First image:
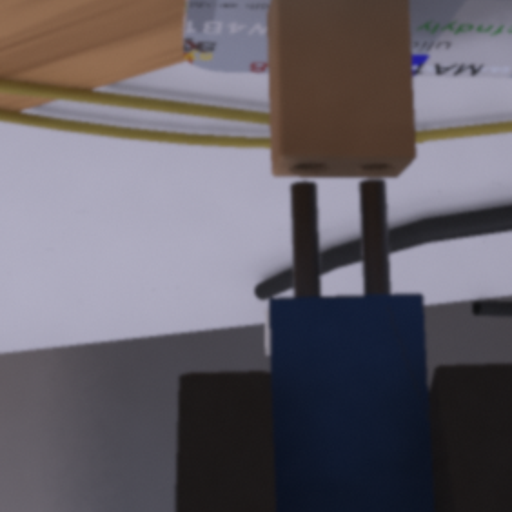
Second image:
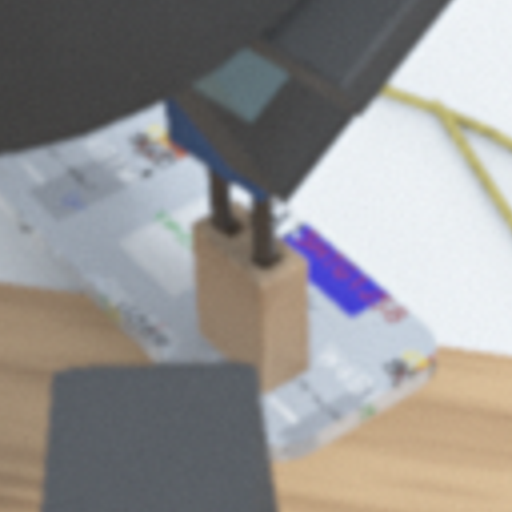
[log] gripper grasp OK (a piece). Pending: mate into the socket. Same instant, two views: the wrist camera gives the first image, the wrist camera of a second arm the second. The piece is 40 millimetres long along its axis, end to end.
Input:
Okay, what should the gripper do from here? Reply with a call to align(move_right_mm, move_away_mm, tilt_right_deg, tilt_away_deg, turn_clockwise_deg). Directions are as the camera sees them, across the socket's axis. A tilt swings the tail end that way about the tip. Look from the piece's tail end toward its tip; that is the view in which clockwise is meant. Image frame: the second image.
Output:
align(0.7, 1.7, 0, 0, 7)
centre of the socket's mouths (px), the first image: x=342, y=169
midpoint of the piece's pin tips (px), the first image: x=337, y=183
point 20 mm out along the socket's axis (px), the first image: x=348, y=337
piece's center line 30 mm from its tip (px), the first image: x=348, y=443
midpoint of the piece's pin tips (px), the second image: x=242, y=237
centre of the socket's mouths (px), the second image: x=248, y=240
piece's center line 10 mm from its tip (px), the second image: x=239, y=179
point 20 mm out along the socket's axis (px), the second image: x=243, y=123
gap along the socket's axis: 2 mm
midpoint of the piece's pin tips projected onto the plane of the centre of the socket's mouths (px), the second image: x=243, y=249
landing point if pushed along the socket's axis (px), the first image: x=337, y=165
